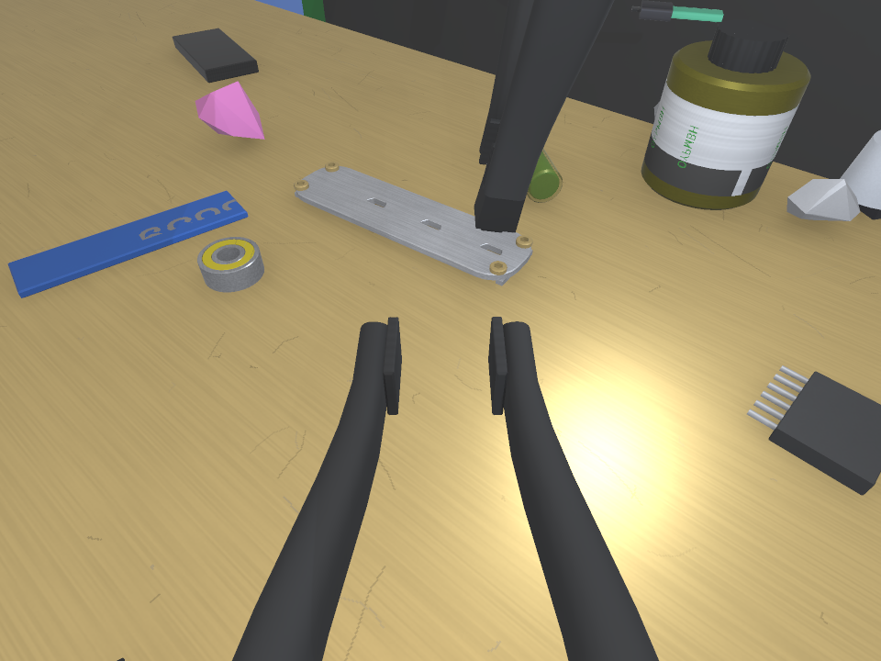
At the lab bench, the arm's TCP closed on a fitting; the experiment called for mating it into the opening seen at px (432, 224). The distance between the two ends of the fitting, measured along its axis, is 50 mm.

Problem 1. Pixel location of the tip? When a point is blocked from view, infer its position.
(491, 229)
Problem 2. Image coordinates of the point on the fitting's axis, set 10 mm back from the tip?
(497, 209)
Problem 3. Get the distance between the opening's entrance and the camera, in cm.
24.5 cm
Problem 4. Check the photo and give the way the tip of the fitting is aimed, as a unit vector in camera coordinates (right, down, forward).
[-0.16, 0.62, 0.77]
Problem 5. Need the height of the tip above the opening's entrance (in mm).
9 mm
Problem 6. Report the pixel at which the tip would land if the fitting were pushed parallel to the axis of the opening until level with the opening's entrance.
(489, 247)
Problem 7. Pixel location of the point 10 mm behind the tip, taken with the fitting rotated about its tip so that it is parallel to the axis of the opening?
(493, 207)
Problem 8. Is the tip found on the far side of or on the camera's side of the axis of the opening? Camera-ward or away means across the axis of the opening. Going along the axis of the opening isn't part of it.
camera's side
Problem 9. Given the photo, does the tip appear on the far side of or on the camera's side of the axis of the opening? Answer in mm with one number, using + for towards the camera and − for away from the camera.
15
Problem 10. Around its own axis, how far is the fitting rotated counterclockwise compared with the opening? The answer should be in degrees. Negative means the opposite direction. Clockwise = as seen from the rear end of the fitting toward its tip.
36.0
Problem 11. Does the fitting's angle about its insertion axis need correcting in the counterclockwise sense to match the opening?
No.
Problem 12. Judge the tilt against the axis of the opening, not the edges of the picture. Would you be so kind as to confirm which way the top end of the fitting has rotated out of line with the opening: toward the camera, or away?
Toward
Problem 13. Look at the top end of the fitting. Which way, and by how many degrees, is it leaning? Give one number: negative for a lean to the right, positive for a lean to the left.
-9.2°
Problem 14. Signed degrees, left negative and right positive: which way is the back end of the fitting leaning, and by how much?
+9.2°
